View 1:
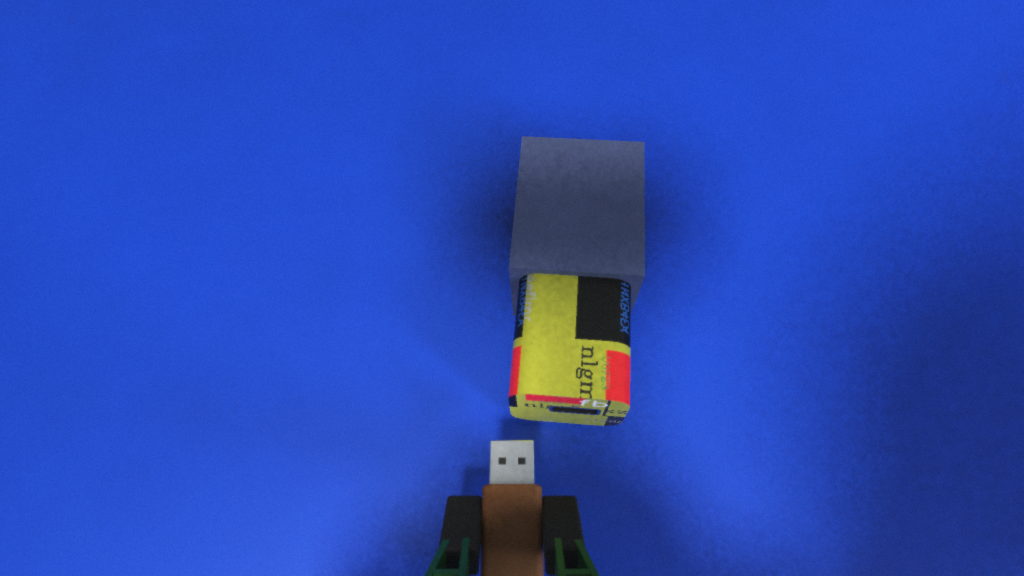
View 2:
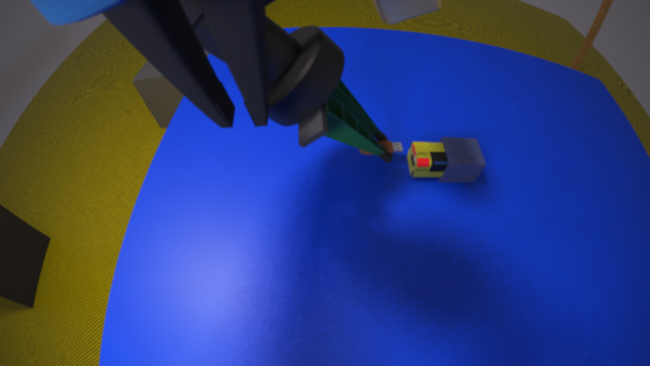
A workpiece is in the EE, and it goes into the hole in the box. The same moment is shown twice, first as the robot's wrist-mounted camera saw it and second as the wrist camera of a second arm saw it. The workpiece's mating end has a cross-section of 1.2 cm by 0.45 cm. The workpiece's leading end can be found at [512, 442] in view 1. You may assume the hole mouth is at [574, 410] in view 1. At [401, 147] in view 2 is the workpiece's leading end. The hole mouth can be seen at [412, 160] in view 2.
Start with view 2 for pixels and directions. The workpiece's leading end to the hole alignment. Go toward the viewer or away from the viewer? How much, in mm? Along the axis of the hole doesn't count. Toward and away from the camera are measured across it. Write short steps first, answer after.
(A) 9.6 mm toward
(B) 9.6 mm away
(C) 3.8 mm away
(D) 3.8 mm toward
View 2: tip at [401, 147], hole at [412, 160]
View 1: tip at [512, 442], hole at [574, 410]
Let g be the gap along the axis, d the offset away from view 2's camera, and s the offset downward in view 2
s ≈ -14.0 mm
In view 2 it looks 12.7 mm out along the axis: 0.96 g + 0.29 d + 0.01 s = 12.7
In view 1 it looks -16.9 mm across the axis (right is positive): -0.65 d + 0.76 s = -16.9
Solving: g = 10.5 mm, d = 9.6 mm
Final answer: A
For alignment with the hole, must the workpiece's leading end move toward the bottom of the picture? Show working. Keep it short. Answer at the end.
Tip at [401, 147], hole at [412, 160]
Gap along the axis ≈ 10.5 mm
Pushed straight in, it lands at [410, 147]
Its miss has a component of 12.4 px toward the top of the picture
Scale that way ≈ 0.89 px/mm
Offset = 12.4 / 0.89 = 13.9 mm
Final answer: yes
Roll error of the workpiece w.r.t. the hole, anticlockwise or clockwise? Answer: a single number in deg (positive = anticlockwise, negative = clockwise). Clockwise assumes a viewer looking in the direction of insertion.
-2
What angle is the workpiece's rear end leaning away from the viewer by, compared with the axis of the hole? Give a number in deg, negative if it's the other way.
-7
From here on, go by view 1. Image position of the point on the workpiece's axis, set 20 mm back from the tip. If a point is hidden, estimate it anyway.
[512, 518]
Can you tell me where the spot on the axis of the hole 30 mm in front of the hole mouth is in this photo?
[569, 522]
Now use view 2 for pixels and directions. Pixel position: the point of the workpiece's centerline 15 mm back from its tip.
[389, 147]
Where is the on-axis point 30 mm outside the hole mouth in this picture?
[386, 159]
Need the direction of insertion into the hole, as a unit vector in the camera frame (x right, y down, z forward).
[1.00, 0.00, -0.03]
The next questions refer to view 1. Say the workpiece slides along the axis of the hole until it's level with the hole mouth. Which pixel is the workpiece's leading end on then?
[515, 404]
